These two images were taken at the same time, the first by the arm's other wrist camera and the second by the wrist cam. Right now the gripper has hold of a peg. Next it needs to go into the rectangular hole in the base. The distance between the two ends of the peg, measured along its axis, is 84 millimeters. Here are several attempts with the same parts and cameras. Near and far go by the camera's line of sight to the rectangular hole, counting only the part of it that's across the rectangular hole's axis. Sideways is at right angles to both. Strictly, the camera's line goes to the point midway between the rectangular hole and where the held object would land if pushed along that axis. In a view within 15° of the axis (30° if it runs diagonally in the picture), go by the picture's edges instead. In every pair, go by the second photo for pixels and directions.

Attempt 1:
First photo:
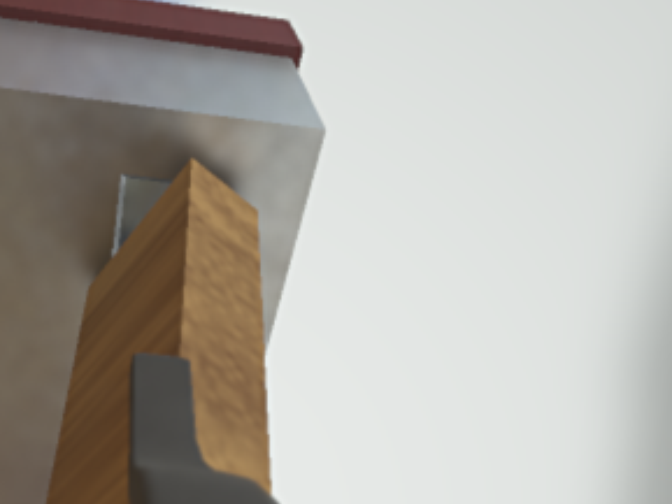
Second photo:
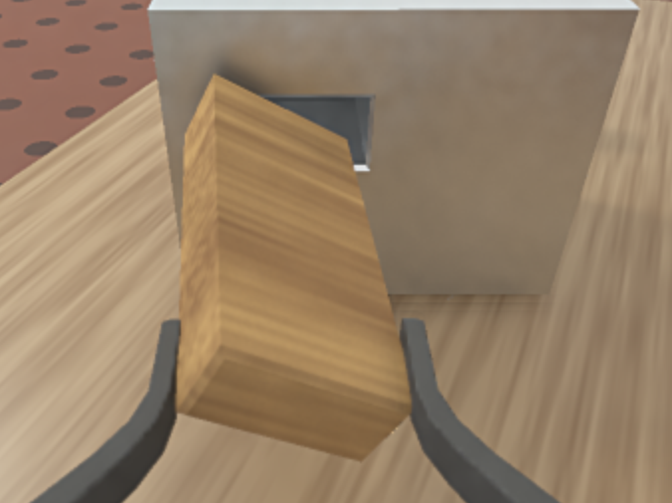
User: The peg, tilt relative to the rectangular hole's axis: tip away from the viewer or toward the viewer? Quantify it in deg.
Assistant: 4° toward
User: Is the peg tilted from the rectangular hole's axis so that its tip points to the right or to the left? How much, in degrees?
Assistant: 5° left
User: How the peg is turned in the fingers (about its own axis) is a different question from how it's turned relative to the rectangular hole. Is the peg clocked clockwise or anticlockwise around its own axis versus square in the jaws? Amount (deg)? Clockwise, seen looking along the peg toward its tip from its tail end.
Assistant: 30° clockwise
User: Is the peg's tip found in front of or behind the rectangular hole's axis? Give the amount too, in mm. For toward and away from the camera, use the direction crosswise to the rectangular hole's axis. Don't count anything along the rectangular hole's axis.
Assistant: 1.2 mm in front
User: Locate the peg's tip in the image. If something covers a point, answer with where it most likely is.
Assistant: (266, 134)

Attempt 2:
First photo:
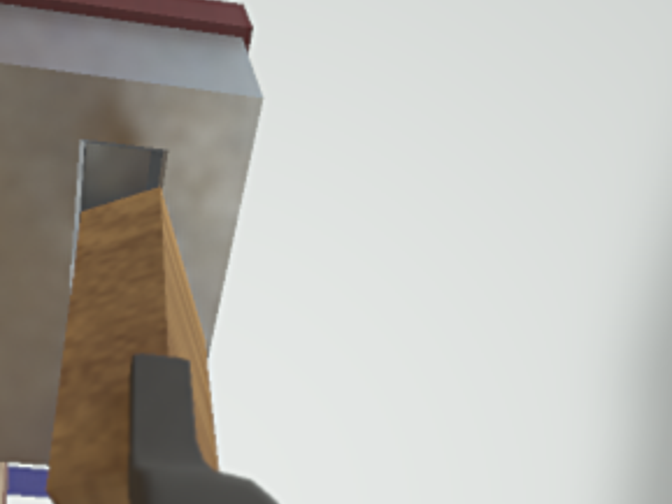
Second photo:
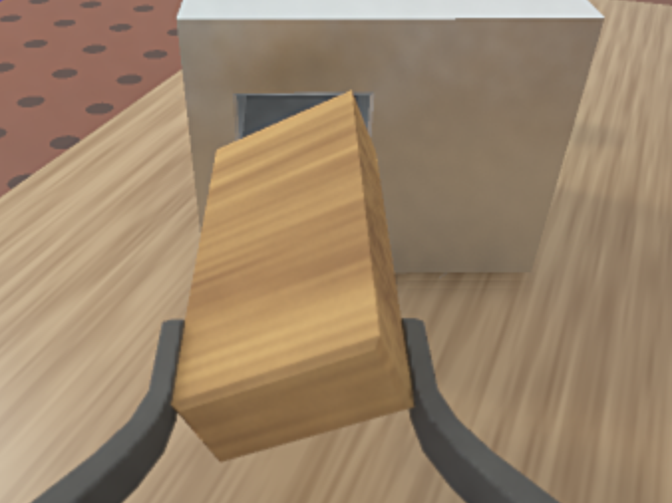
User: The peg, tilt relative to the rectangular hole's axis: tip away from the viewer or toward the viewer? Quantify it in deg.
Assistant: 1° toward
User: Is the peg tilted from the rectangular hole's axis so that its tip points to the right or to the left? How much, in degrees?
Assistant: 1° right
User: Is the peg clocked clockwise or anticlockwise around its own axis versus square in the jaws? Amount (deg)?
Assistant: 24° anticlockwise
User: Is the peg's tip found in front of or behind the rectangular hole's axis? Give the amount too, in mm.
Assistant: 6.6 mm in front
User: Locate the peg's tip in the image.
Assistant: (296, 148)

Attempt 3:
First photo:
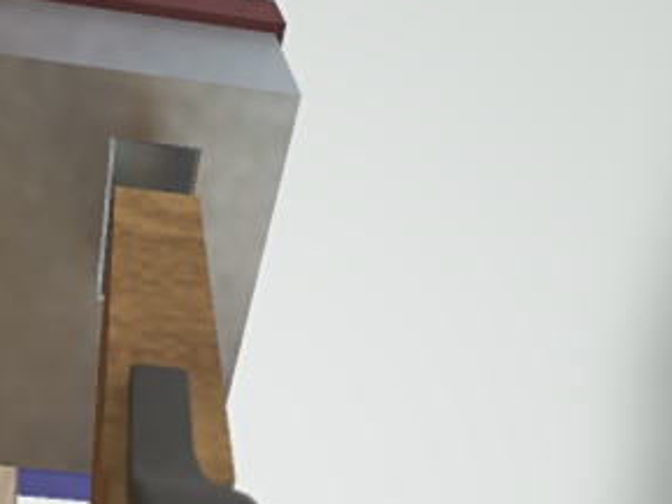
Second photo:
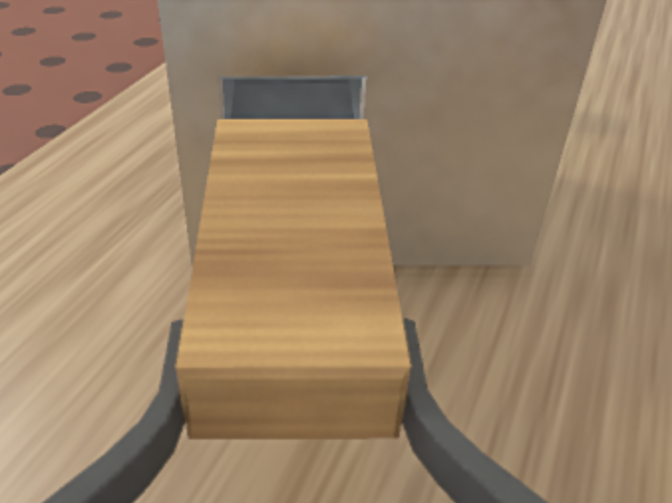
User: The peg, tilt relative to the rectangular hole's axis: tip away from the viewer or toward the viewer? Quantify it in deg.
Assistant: 0°
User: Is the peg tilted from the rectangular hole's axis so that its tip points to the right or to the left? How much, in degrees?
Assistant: 0°
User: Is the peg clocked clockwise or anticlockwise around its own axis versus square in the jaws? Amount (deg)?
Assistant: 0°
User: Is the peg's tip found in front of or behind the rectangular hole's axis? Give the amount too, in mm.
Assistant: 0.0 mm
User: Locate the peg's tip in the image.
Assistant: (292, 149)

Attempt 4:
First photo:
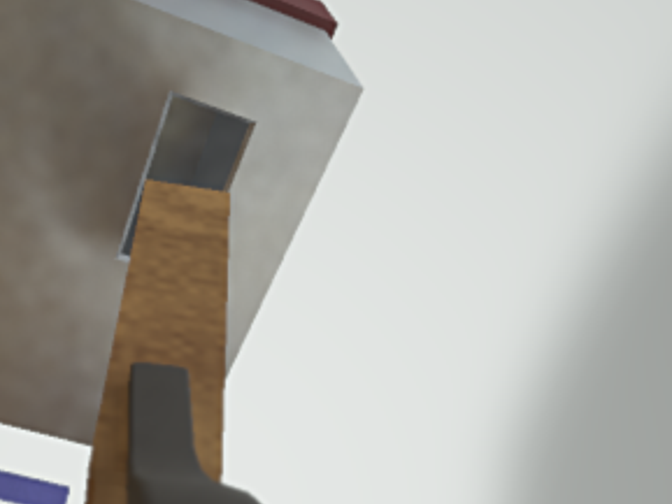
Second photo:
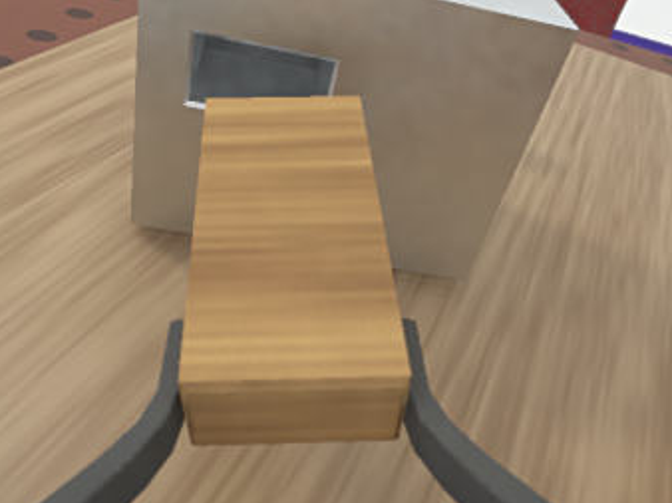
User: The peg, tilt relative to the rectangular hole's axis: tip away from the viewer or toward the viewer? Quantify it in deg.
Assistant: 5° toward
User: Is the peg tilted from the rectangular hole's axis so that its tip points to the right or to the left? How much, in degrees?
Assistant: 3° left
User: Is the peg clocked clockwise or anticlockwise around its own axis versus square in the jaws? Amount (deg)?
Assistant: 0°
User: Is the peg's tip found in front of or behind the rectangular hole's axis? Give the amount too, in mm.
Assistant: 0.9 mm behind
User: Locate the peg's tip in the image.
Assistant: (283, 127)

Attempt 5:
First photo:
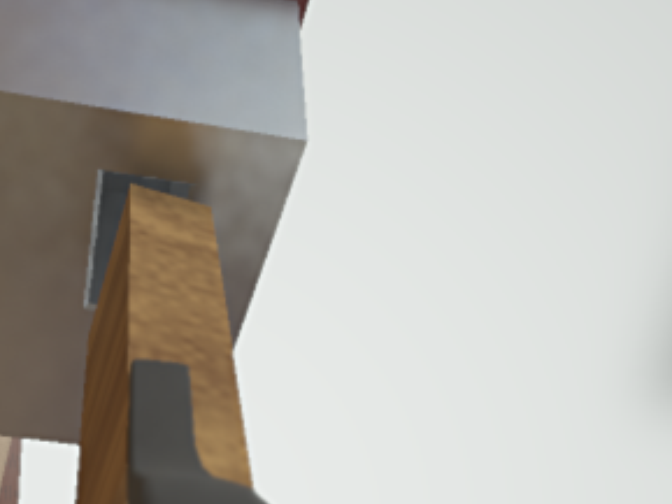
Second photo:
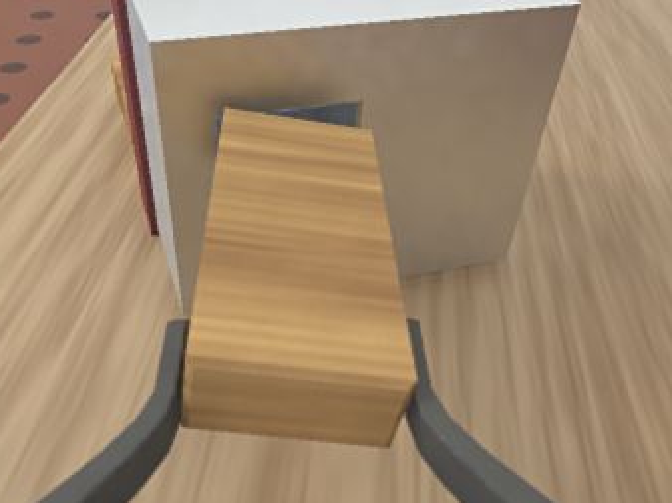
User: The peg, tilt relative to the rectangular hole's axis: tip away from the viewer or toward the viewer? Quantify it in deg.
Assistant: 9° away
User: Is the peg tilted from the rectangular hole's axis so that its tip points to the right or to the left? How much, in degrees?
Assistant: 14° right
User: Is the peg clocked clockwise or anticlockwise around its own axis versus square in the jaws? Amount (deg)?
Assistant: 9° clockwise
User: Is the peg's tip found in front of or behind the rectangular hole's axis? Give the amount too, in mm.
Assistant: 2.7 mm in front
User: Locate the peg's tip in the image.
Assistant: (293, 149)

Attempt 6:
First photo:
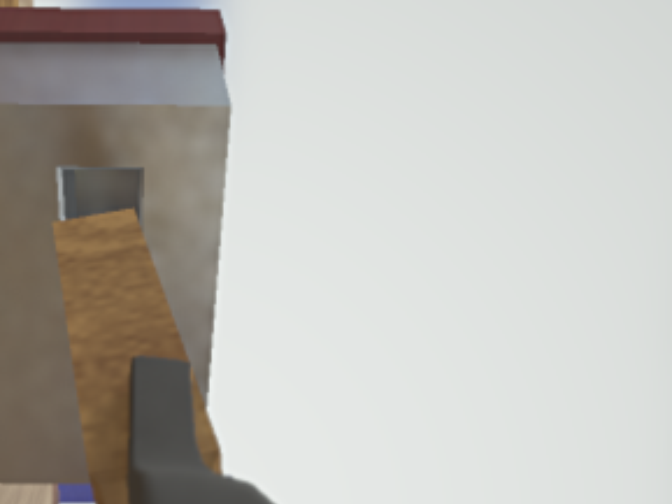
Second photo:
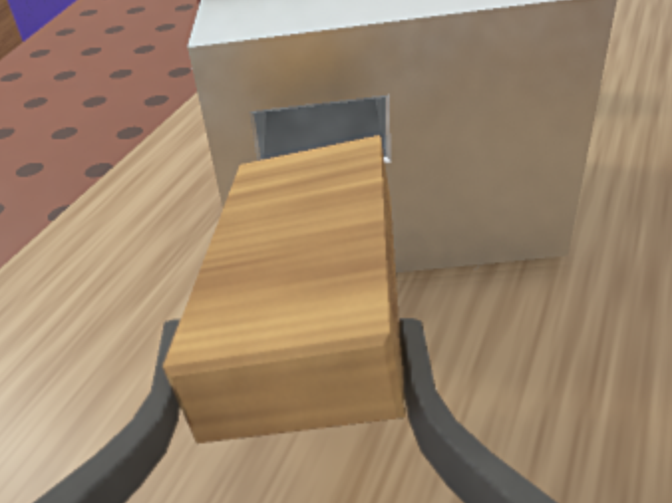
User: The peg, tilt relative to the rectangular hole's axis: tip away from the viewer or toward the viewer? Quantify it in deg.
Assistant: 7° away
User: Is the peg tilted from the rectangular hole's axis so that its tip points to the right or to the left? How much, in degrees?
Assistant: 4° right
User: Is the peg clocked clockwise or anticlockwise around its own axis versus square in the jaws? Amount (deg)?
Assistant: 13° anticlockwise
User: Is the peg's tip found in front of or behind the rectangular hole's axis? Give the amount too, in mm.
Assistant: 1.4 mm in front
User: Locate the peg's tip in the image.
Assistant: (316, 180)
